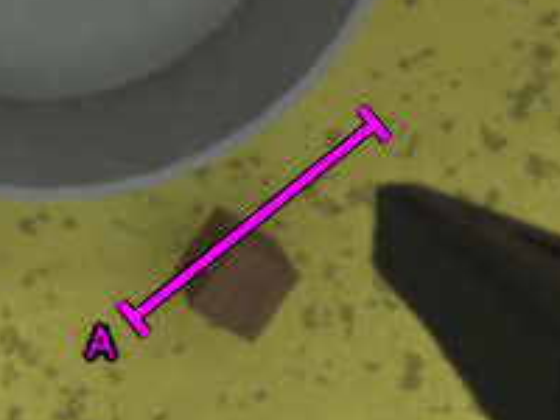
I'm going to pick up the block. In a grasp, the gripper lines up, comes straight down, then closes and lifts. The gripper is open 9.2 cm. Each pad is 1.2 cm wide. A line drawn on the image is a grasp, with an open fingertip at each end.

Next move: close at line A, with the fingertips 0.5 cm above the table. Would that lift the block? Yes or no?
Yes
